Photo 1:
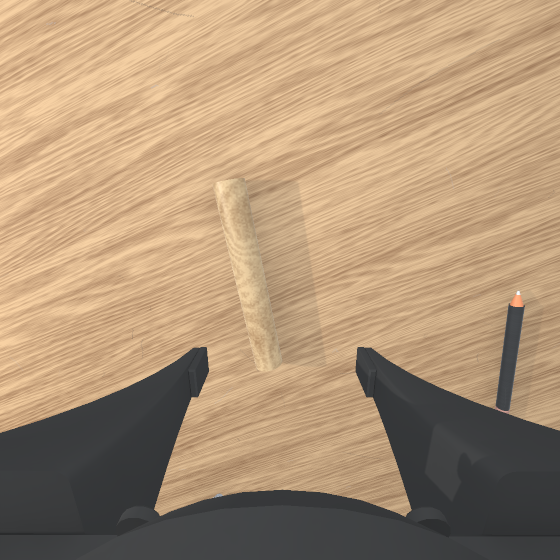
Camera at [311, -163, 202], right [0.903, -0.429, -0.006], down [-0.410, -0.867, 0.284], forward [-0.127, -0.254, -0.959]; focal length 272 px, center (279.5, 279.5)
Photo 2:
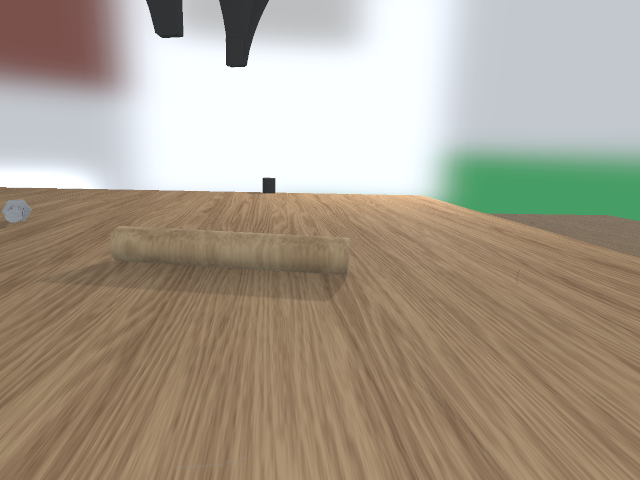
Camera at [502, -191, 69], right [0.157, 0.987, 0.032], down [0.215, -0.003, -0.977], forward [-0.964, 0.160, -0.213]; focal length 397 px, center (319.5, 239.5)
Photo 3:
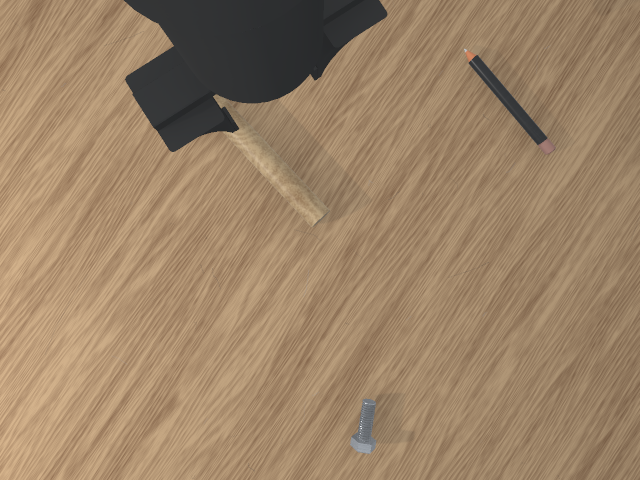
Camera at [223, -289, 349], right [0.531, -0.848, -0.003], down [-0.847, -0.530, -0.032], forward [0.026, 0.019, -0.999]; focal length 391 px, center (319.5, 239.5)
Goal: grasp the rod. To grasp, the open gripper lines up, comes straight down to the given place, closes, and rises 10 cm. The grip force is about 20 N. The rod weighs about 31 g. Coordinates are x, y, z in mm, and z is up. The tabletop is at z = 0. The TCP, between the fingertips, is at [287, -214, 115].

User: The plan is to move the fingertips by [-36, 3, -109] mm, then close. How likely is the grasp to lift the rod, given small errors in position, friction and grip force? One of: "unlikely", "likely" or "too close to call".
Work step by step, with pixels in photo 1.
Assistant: Open fingertips: [202, 293] and [273, 293]
Their height above the table: 6 mm
Way in: clear.
The fingers overlap it by 16 mm from their tips.
Width at the pads: 21 mm
Once gripped, the pads press on it head-on.
Weight: about 31 g
Center of mass: [250, 281], 11 mm horizontally from the middle of where it's gripped
The pads can hold that.
Answer: likely
